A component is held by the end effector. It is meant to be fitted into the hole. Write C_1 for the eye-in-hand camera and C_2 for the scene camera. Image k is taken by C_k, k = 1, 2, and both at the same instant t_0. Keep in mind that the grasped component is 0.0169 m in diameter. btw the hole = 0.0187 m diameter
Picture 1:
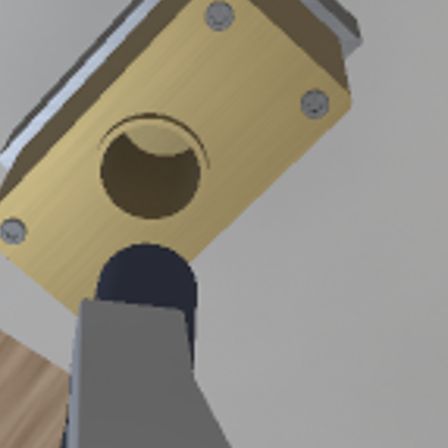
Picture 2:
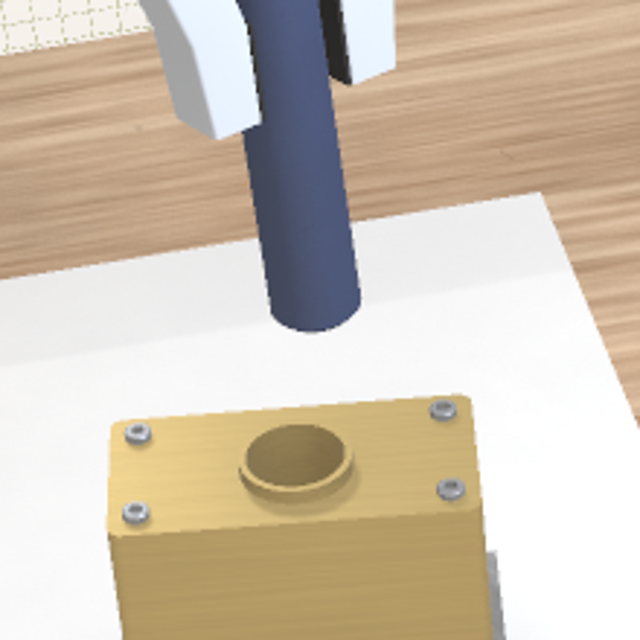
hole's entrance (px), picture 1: [150, 173]
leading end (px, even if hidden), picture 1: [147, 285]
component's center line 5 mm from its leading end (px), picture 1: [146, 298]
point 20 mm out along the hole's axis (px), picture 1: [140, 214]
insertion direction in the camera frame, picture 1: [0.11, -0.38, 0.92]
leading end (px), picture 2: [316, 310]
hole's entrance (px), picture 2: [295, 455]
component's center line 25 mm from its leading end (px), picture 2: [299, 198]
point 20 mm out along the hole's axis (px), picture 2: [285, 368]
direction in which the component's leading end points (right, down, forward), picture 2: [0.16, 0.86, 0.48]
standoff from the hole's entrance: 26.6 mm
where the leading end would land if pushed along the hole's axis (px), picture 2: [328, 424]
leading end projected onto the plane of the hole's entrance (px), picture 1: [159, 225]
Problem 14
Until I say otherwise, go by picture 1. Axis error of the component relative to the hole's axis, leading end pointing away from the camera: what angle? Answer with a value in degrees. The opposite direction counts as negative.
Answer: 2
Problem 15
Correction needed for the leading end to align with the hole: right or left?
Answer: left
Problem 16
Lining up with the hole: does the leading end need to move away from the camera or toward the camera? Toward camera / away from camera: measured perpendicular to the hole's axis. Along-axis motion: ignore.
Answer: toward
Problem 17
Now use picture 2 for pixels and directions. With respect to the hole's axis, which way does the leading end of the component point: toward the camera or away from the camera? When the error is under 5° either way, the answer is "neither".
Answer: neither
